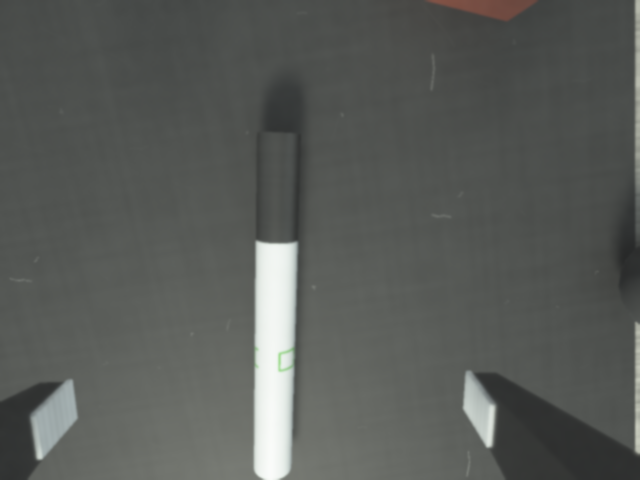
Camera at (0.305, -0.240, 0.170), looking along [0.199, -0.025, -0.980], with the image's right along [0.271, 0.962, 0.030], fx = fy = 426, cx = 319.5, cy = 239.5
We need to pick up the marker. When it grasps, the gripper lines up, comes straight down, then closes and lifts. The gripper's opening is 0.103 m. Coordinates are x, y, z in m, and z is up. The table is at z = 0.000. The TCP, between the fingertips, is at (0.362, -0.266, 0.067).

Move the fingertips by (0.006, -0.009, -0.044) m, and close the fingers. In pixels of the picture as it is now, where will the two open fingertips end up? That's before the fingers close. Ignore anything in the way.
(123, 352) and (402, 347)

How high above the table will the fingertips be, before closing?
0.023 m

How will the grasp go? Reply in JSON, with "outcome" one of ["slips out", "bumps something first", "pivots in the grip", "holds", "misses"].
{"outcome": "misses"}

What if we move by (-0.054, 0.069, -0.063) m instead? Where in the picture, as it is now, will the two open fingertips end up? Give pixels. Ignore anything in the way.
(282, 133) and (551, 131)

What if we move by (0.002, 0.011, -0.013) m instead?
(138, 368) and (486, 360)
